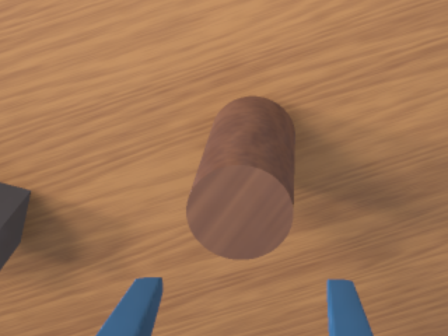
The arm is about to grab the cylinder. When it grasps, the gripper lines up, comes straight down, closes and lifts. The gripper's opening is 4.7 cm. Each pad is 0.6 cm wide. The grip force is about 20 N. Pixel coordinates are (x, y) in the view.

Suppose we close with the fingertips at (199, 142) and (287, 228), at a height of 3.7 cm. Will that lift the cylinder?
Yes.
